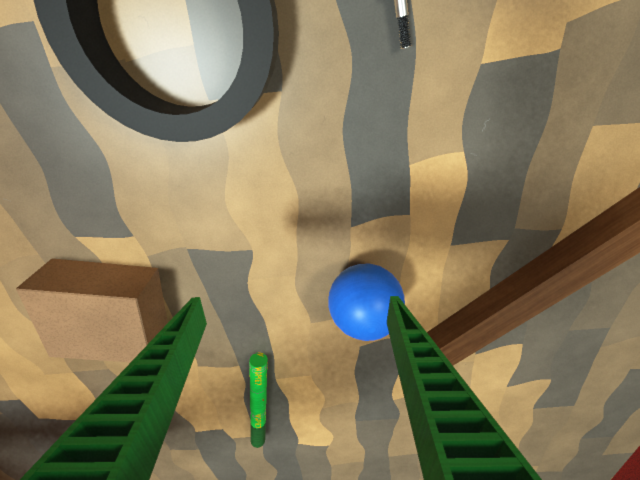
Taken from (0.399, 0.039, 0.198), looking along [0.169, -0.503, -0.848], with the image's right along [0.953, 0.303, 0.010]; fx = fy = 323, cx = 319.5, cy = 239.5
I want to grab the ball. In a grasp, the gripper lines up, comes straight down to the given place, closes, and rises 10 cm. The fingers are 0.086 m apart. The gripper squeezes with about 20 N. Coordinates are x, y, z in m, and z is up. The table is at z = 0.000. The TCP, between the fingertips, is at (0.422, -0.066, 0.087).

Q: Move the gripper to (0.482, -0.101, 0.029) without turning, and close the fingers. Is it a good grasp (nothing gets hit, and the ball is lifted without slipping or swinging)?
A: Yes

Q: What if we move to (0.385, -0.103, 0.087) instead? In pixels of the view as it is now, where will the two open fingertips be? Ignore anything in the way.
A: (120, 345) and (291, 344)

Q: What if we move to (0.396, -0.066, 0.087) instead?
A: (144, 298) and (334, 296)

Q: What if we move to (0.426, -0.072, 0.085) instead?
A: (212, 316) and (390, 314)

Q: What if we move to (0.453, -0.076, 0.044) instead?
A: (273, 281) and (413, 280)

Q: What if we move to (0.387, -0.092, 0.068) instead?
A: (141, 303) and (301, 302)

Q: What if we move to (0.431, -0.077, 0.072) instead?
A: (226, 306) and (389, 305)

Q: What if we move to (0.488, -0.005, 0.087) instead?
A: (386, 239) and (597, 238)

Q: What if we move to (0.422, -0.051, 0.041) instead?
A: (231, 232) and (383, 231)
